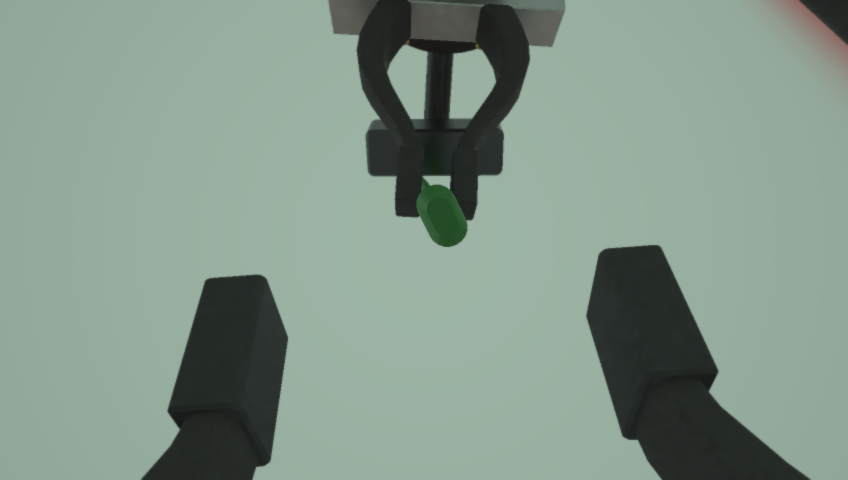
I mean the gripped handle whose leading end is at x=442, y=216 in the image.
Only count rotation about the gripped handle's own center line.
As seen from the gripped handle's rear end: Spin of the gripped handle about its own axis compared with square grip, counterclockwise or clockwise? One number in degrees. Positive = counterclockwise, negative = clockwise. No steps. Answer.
-29.7

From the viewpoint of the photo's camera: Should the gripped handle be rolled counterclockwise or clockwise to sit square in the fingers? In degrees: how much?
Clockwise, 29.7°

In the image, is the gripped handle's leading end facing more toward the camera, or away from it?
Toward
